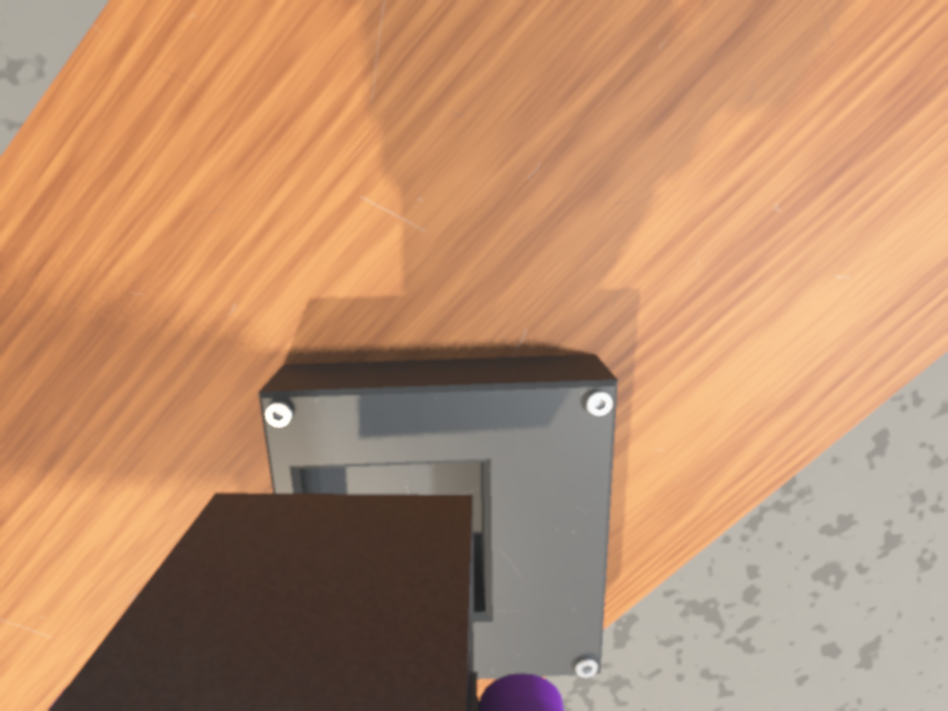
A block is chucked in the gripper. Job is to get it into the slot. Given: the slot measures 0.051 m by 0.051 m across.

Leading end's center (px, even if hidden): (354, 592)
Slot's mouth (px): (396, 548)
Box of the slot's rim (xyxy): [297, 465, 486, 624]
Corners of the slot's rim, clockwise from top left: (297, 472), (483, 465), (486, 616), (317, 624)
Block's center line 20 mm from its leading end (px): (329, 679)
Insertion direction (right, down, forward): [-0.03, -0.31, 0.95]
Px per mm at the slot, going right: 3.5
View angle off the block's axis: 44.4°
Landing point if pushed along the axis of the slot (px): (380, 479)

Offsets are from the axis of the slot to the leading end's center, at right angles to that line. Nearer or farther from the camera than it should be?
nearer

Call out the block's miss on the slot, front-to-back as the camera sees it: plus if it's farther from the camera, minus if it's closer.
-21.2 mm

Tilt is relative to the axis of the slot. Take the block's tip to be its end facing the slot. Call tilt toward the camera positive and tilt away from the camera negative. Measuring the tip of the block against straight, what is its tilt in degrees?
+4.3°

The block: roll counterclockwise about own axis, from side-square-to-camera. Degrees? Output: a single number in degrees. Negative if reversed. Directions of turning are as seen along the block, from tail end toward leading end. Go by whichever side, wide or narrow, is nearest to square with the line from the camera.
17.0
